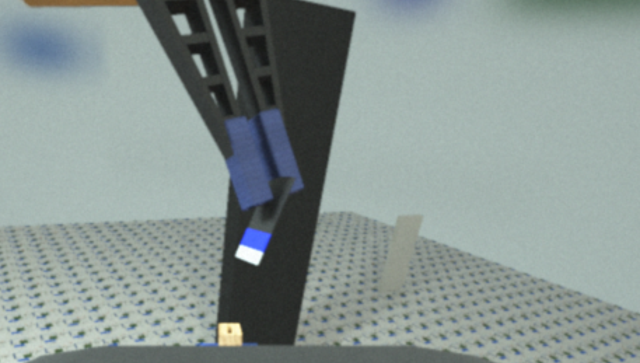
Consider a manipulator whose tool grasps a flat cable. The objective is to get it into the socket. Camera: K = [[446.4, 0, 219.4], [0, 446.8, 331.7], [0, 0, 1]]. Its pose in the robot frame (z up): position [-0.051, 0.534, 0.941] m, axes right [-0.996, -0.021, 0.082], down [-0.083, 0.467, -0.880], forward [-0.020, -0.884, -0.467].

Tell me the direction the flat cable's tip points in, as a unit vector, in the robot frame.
[0.31, 0.30, -0.90]

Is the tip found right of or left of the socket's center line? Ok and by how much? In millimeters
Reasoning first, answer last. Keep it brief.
Tip at (246, 260), socket at (229, 328)
Gap along the axis ≈ 23.6 mm
Pushed straight in, it lands at (245, 331)
Its miss has a component of 15.9 px right
Scale that way ≈ 2.93 px/mm
Offset = 15.9 / 2.93 = 5.4 mm
=> 5.4 mm right

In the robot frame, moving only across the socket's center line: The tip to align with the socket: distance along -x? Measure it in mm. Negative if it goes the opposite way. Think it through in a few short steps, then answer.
Move right ≈ -5.4 mm, along [-1.00, 0.02, 0.09]
Move farther from the camera ≈ 5.4 mm, along [-0.04, -0.95, -0.30]
x: -5.4 × -1.0 + 5.4 × -0.04 = 5.2 mm
=> -5.2

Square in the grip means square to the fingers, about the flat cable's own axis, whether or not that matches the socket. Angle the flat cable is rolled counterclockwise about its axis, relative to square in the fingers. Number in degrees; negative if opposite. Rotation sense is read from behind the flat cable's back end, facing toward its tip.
-13

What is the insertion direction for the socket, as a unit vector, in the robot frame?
[-0.08, 0.30, -0.95]

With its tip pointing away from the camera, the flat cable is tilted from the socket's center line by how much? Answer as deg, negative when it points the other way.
-2

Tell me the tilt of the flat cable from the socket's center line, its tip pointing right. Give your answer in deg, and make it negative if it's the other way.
-23

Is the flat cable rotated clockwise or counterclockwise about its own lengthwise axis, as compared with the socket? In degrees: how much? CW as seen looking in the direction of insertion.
27° counterclockwise
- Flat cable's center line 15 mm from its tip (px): (265, 216)
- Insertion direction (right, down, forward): [0.00, 0.98, 0.18]
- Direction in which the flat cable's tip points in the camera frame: [-0.39, 0.91, 0.15]
